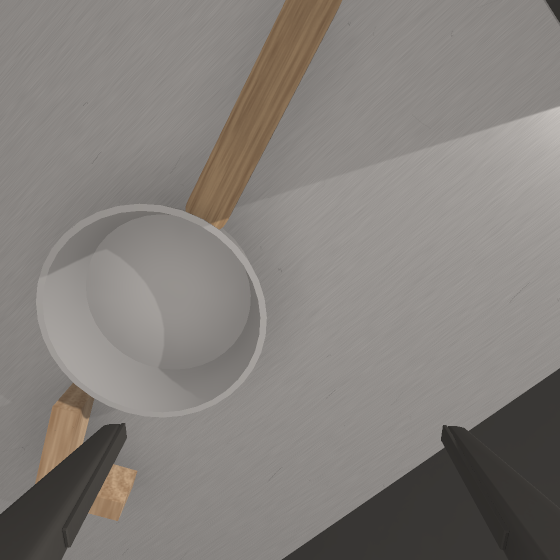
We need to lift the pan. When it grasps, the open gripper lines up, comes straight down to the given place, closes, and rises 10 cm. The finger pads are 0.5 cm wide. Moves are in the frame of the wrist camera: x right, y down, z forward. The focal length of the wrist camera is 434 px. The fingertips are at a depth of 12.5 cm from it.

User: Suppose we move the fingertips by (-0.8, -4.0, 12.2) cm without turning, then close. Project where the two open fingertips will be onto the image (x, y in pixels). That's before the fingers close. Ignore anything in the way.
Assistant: (187, 286) and (347, 287)

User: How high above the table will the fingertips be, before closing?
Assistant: 2.3 cm

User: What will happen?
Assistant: It swings in the fingers, since they grip too far from its center of mass.

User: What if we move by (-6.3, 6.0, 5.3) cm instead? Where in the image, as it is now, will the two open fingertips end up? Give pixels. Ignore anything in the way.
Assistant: (19, 533) and (241, 534)

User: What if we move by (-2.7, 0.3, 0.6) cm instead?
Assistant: (44, 432) and (343, 434)

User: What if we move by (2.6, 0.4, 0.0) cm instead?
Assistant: (215, 443) and (530, 445)

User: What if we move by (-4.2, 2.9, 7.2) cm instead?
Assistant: (90, 438) and (290, 440)

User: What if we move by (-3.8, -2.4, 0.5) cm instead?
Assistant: (7, 343) and (309, 345)

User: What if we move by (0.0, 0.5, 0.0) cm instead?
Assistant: (126, 446) and (441, 448)

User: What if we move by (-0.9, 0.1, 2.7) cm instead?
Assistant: (126, 407) and (385, 408)
